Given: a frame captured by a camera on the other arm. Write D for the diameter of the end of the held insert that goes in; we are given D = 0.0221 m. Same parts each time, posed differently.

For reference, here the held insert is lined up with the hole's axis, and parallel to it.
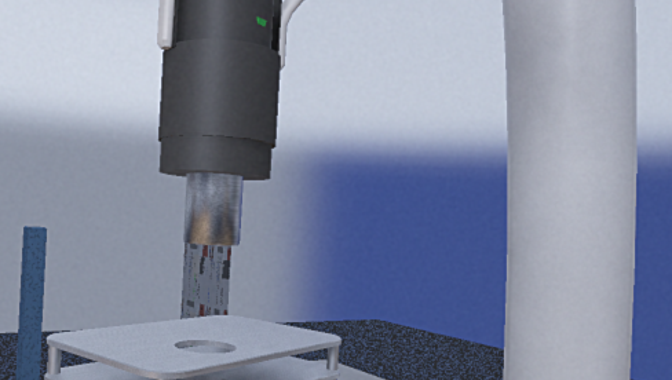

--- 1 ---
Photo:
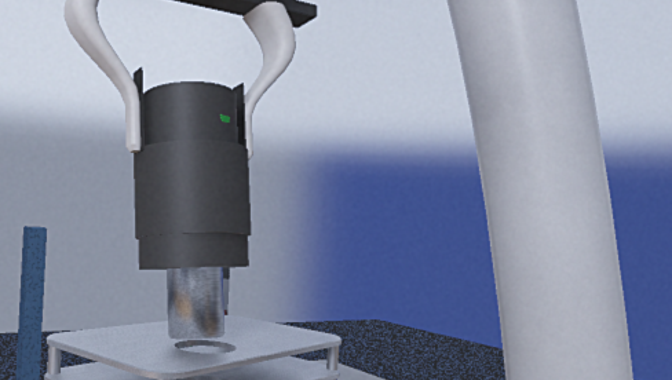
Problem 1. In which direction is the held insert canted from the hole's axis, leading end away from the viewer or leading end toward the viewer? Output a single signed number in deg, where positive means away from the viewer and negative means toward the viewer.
-5
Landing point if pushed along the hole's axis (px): [196, 345]

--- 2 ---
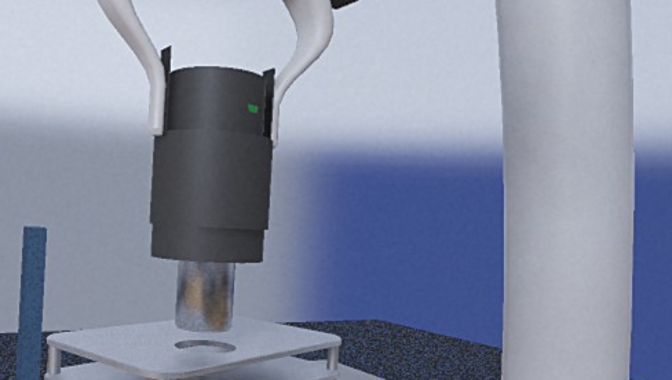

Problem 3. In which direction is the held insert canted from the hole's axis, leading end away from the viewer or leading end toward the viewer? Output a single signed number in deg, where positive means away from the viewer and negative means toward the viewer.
0
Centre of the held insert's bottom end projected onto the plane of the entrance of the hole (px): [202, 347]

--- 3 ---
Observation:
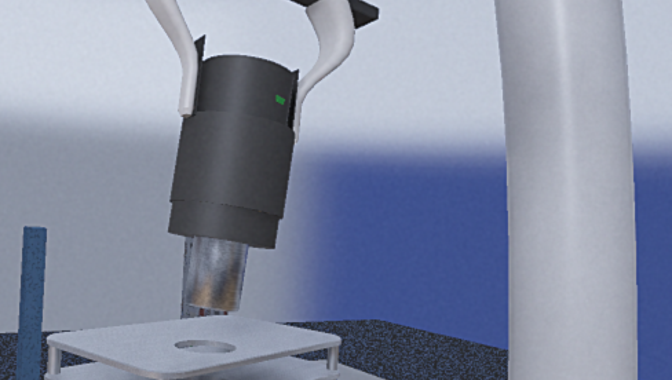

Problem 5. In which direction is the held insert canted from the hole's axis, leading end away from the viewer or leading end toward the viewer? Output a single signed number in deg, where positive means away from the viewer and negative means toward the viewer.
-4
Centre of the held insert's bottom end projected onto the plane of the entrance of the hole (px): [208, 344]

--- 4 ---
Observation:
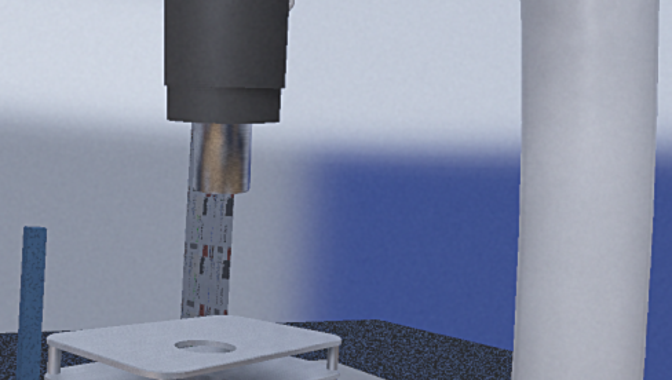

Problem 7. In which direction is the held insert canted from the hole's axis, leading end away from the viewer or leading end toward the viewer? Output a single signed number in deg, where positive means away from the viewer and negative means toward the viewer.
12
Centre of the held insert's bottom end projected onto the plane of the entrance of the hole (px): [212, 345]

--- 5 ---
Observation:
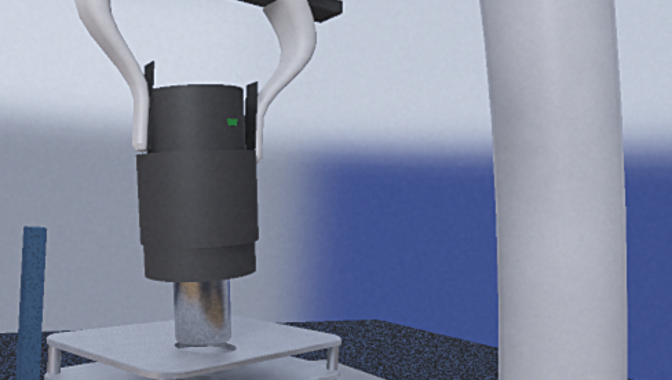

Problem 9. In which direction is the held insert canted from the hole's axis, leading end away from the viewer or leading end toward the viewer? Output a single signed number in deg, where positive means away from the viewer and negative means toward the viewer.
5
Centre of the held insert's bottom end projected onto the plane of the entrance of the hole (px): [203, 345]
